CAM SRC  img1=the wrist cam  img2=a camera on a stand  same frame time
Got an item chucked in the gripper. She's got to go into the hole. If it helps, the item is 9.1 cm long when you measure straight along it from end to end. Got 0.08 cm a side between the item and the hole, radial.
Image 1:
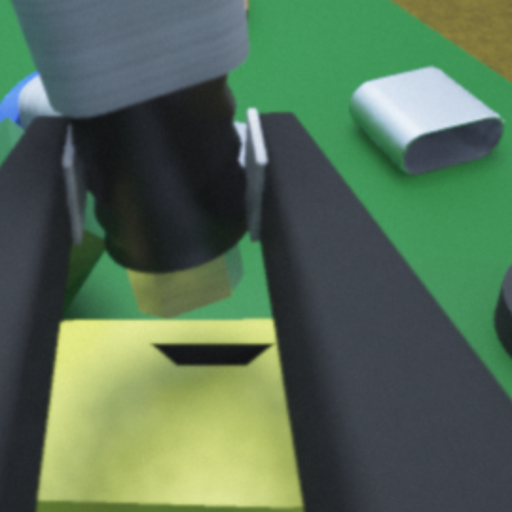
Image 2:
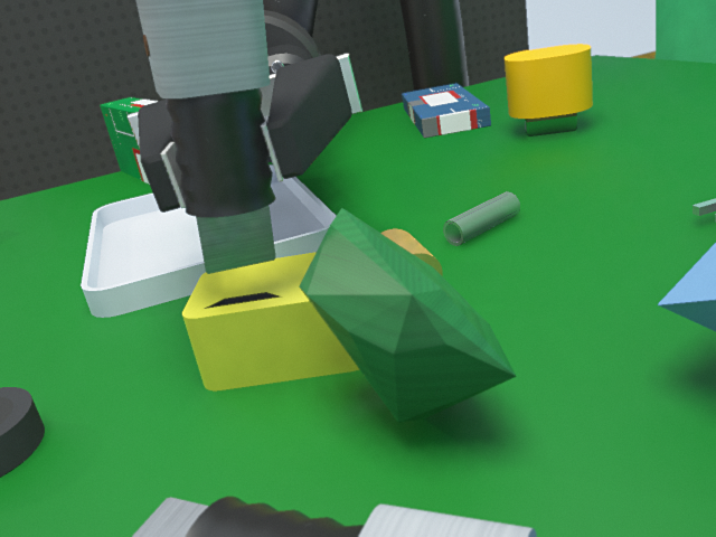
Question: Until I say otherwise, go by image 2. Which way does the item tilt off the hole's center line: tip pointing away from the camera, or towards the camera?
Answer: Away
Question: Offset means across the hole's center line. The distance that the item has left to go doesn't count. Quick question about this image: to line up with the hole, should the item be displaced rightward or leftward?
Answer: It should be displaced leftward.
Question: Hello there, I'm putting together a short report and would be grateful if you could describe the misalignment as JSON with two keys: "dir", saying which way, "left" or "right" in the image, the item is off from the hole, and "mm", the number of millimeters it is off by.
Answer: {"dir": "right", "mm": 2}
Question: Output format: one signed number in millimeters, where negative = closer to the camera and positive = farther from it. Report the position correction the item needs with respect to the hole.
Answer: 3
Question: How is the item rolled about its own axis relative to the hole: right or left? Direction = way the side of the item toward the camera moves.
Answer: Right
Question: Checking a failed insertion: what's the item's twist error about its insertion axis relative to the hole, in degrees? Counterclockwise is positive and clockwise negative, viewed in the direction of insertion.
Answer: 21°
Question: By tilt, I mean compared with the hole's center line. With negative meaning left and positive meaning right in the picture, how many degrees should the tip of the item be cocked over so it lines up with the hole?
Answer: 5°
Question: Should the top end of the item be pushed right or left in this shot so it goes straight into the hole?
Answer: Left.
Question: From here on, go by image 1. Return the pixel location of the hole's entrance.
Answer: (211, 354)
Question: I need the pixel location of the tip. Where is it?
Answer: (196, 301)
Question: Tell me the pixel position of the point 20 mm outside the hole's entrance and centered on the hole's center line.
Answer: (205, 284)
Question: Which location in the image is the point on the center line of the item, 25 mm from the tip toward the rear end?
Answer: (172, 202)
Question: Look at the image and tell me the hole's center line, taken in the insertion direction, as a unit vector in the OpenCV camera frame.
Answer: [0.11, 0.79, 0.60]
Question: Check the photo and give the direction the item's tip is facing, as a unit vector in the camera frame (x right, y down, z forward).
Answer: [0.20, 0.79, 0.58]
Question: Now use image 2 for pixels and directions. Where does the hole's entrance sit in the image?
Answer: (243, 299)
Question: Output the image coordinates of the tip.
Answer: (240, 265)
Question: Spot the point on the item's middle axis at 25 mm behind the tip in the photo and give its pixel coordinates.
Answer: (228, 186)
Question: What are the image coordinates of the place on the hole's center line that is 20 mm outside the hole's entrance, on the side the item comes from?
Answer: (228, 241)
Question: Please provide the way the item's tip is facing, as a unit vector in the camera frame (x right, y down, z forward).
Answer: [0.08, 0.91, 0.41]
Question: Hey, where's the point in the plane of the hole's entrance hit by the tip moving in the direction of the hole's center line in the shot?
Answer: (249, 301)
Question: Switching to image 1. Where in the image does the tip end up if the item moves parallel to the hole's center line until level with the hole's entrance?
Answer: (200, 343)
